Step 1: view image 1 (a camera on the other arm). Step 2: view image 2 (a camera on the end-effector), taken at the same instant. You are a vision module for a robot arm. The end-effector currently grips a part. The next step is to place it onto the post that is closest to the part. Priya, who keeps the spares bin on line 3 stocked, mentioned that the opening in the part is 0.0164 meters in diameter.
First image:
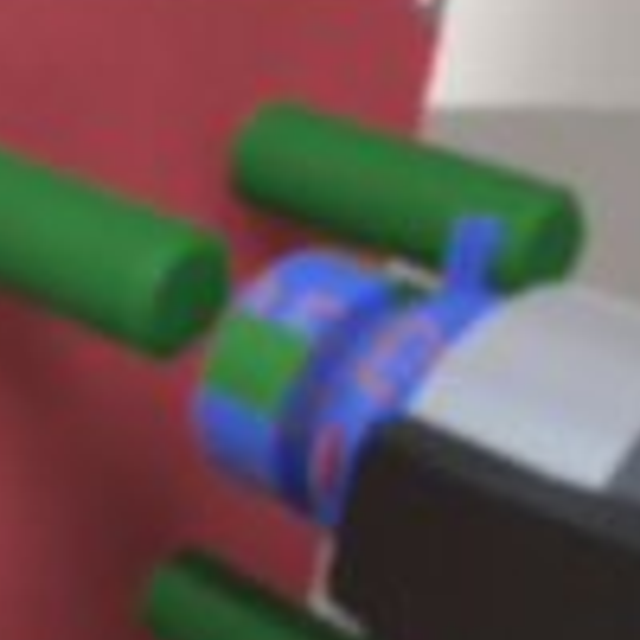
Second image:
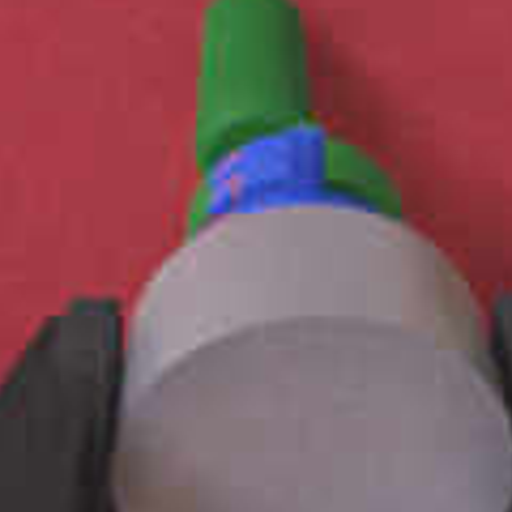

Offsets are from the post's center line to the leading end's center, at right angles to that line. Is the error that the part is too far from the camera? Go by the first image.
Yes
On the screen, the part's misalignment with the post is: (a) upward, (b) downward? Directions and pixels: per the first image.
(b) downward
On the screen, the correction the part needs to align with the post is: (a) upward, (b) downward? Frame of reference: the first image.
(a) upward
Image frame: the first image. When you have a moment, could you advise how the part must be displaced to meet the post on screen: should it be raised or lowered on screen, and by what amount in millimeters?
Raised, 2.6 mm
